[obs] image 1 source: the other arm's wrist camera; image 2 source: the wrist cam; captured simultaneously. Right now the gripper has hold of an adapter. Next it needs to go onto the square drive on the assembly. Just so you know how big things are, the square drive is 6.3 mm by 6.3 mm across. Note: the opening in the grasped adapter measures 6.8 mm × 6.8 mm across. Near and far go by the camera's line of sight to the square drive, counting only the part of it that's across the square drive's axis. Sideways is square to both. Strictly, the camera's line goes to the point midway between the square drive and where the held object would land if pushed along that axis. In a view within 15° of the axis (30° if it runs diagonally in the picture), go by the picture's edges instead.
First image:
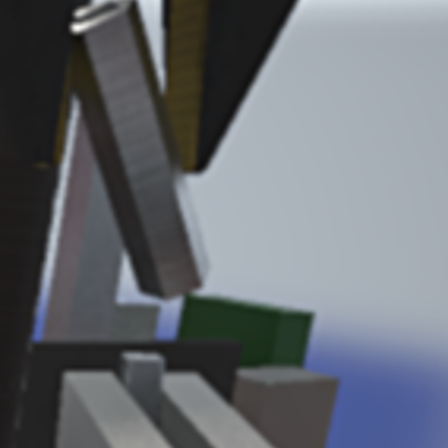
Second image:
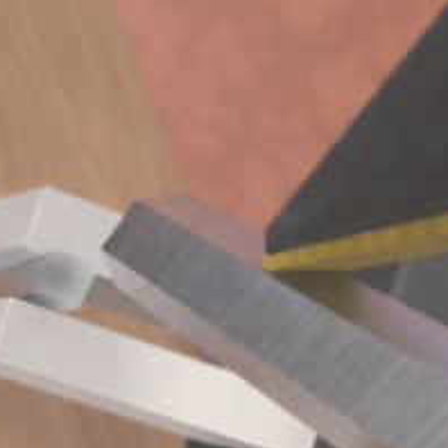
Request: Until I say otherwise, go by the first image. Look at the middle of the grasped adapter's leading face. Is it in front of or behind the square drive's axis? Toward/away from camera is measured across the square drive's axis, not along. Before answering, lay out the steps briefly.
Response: The first image: leading end at [174, 281], square drive at [142, 356]
The second image: leading end at [149, 240], square drive at [67, 278]
Let g be the gap along the axis, d the offset away from the first image's camera, and s the offset to the right in the first image
s ≈ 4.4 mm
In the first image it looks 13.8 mm out along the axis: 0.99 g + 0.15 d = 13.8
In the second image it looks -1.7 mm across the axis (down is positive): -0.82 d - 0.58 s = -1.7
Solving: g = 14.1 mm, d = -1.0 mm
Answer: in front
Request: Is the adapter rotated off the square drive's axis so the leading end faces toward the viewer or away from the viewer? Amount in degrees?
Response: 30° away
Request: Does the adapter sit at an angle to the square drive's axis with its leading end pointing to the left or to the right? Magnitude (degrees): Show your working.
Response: Leading end at [174, 281]
30 mm back along its center line: [129, 129]
If it were straight, that would be at [189, 109]
The difference has a component of 57.2 px to the left
At about 6.33 px/mm, that's 57.2 / 6.33 = 9.0 mm
Its back end leans asin(9.0 / 30) = 17° that way, so its leading end points to the right
Answer: 17° right
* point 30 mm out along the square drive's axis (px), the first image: [156, 191]
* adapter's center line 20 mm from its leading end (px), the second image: [274, 317]
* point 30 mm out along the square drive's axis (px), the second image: [197, 240]
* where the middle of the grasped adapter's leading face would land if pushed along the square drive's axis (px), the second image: [93, 257]
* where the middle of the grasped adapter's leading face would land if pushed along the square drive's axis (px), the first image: [167, 359]
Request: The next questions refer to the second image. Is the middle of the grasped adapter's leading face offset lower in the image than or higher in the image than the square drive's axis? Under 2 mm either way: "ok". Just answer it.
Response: ok
